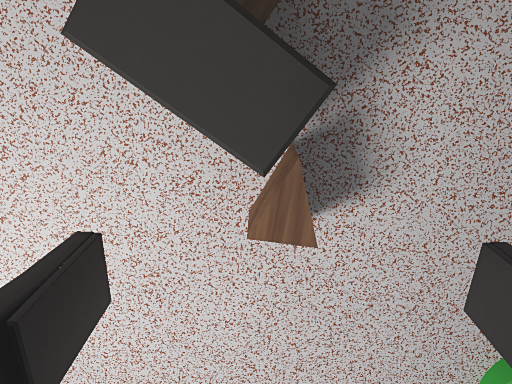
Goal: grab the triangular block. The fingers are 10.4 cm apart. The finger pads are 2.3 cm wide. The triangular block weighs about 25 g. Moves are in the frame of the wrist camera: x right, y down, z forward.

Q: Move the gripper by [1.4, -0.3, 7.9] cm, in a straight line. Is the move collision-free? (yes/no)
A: yes
